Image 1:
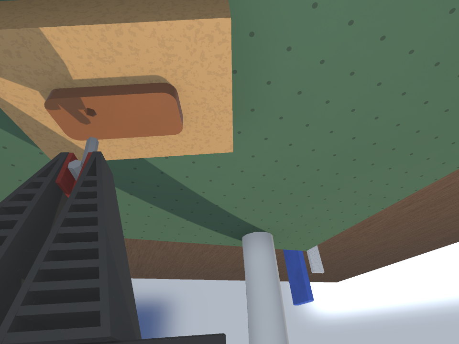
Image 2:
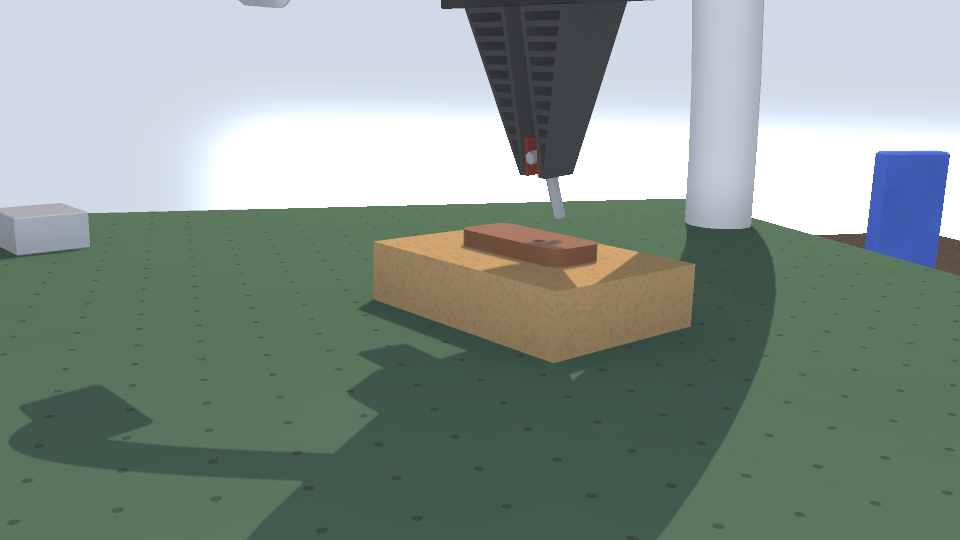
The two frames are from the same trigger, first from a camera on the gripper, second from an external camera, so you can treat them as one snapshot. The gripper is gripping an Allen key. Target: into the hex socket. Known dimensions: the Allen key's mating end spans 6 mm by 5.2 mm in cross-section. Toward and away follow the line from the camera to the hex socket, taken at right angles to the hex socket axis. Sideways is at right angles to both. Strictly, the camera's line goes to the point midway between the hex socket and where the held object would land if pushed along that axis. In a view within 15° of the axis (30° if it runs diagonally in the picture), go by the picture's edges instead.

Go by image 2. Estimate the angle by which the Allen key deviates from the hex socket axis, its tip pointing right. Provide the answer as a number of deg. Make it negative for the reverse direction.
13
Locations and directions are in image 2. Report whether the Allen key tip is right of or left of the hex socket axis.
Right
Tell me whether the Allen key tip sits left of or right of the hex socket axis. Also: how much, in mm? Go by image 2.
9.2 mm right
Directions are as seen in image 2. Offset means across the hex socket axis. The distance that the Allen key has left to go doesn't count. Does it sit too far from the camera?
Yes.
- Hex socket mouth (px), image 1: (90, 112)
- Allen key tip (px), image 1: (93, 140)
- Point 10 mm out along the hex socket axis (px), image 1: (85, 125)
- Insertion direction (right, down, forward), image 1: [-0.07, -0.82, 0.57]
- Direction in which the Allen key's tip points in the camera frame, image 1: [-0.24, -0.70, 0.68]
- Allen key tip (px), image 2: (559, 218)
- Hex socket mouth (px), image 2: (539, 240)
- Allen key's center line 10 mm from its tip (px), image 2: (555, 197)
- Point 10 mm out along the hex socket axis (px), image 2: (540, 219)
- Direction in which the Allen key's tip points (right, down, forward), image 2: [0.21, 0.96, 0.18]
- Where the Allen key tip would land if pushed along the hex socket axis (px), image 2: (558, 238)
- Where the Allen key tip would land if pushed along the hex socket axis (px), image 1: (97, 128)
